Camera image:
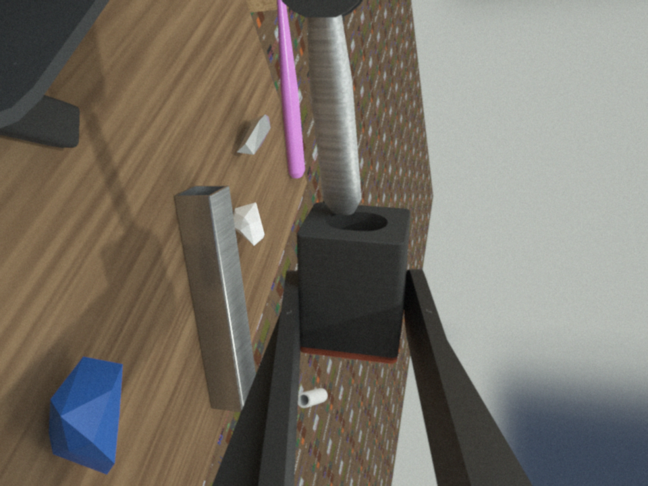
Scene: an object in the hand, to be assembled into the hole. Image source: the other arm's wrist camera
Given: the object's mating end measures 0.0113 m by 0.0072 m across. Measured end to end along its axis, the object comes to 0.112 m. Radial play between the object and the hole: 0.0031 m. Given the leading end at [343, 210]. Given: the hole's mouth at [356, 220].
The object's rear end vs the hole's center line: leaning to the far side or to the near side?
Near side
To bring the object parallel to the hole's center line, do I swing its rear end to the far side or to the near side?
Far side
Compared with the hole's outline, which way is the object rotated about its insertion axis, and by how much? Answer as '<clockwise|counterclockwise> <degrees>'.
clockwise 16
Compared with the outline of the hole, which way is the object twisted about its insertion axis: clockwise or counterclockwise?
It's twisted clockwise.
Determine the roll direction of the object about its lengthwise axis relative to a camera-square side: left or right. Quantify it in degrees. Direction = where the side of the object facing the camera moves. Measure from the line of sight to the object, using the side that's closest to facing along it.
Left, 28°
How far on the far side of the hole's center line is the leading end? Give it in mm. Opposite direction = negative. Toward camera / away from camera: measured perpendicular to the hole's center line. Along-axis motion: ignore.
4
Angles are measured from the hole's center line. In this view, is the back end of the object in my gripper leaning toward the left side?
Yes
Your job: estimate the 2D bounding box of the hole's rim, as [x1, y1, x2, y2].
[325, 211, 387, 231]
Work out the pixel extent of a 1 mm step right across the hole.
3.6
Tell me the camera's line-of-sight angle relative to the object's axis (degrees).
62°
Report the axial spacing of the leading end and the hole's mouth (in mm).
1 mm
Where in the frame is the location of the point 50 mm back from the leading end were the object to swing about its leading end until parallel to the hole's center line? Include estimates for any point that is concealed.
[346, 23]
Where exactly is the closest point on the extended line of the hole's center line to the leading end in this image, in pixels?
[356, 217]
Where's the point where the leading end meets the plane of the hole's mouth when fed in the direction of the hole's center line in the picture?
[343, 214]
